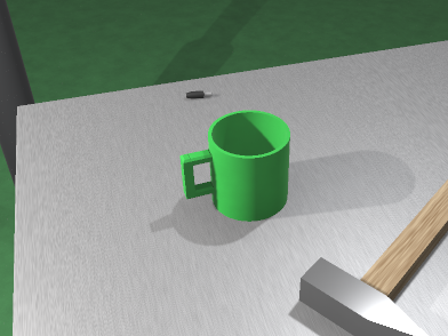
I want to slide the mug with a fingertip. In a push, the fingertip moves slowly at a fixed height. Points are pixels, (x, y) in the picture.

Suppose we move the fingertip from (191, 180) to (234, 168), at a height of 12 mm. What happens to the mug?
It slides, and turns clockwise by about 25° (seen from above).

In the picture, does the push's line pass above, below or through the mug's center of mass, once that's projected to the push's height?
Above it

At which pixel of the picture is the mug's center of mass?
(243, 171)

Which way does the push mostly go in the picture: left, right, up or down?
right
